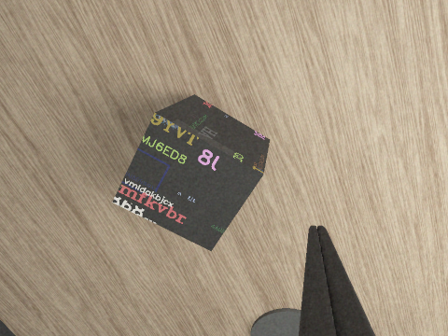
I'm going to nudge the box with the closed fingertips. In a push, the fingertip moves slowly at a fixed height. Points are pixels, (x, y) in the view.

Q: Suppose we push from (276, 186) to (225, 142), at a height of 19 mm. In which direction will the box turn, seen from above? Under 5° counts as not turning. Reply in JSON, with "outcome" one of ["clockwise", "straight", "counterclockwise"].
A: {"outcome": "counterclockwise"}
